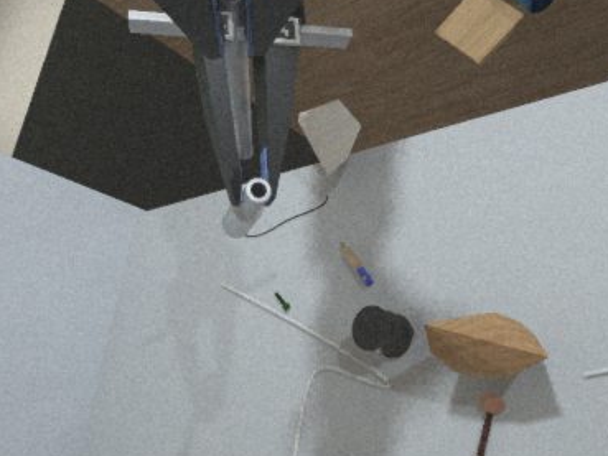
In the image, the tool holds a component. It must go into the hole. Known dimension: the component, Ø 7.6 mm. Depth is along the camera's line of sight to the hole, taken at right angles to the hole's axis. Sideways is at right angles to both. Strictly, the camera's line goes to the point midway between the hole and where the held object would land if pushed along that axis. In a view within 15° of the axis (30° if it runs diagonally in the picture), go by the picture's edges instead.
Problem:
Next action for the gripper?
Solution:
Tilt the component's rear end 9 deg to the right and 5 deg away from the viewer, pivoting on its tip. Move the component 15.0 mm to the right and 12.0 mm toward the viewer. Then slide it straight in.

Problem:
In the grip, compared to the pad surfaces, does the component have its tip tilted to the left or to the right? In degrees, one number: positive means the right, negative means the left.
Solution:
0
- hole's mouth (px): (258, 190)
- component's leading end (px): (245, 152)
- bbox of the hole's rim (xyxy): [250, 182, 266, 198]
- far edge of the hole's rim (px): (262, 183)
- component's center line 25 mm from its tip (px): (243, 134)
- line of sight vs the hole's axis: 18 deg

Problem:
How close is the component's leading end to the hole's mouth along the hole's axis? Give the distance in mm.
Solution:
Unclear from this far: roughly 3 to 31 mm. A closer look would help.
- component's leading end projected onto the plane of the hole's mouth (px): (243, 156)
